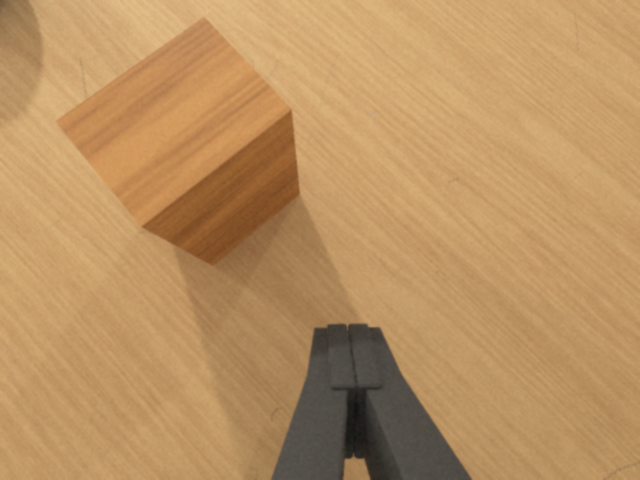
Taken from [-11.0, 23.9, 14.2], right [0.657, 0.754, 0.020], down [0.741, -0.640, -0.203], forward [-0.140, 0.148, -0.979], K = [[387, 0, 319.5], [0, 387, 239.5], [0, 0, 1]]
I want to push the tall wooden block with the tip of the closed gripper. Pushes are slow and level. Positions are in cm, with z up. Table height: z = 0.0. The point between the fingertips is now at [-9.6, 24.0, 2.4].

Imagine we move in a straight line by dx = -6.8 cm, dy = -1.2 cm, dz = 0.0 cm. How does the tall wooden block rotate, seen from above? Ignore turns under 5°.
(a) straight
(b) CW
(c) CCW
b
